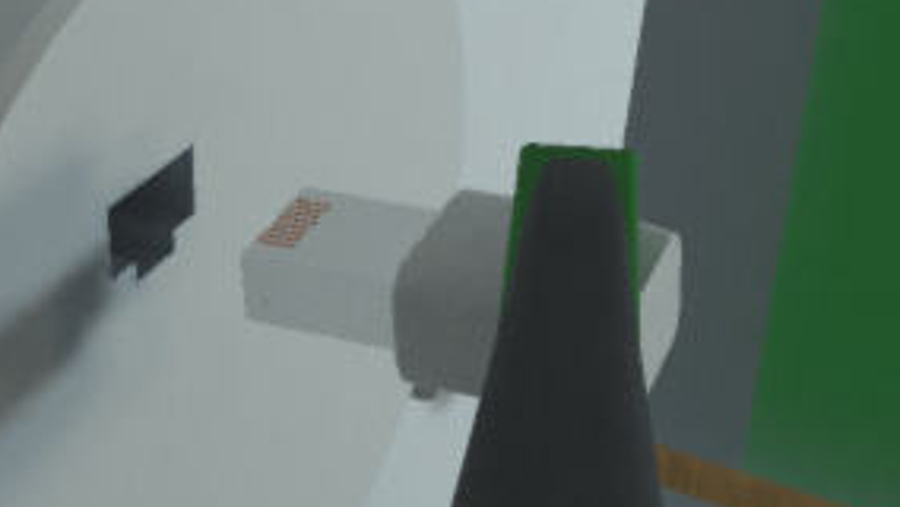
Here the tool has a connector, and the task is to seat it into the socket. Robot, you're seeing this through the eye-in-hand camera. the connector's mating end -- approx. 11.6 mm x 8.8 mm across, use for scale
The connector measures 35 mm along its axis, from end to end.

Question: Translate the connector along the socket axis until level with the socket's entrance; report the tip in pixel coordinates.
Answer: [167, 217]

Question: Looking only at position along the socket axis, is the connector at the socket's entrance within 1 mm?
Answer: No

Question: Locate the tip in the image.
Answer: [274, 250]

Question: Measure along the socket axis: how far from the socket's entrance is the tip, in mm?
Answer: 11.3 mm

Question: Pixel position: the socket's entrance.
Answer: [152, 210]

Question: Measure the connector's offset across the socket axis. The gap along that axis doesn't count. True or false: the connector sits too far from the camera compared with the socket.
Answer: True

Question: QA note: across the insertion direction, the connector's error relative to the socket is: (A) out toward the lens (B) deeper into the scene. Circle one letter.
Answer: B

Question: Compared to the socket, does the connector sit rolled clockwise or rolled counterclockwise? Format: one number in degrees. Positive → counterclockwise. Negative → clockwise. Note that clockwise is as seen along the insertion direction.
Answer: 0.0

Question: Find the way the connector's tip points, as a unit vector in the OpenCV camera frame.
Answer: [-0.94, -0.11, 0.32]

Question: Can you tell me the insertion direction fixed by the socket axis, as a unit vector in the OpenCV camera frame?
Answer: [-0.91, -0.19, 0.37]

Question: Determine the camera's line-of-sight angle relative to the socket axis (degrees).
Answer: 58.4

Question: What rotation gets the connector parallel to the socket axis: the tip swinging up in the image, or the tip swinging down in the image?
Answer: Up
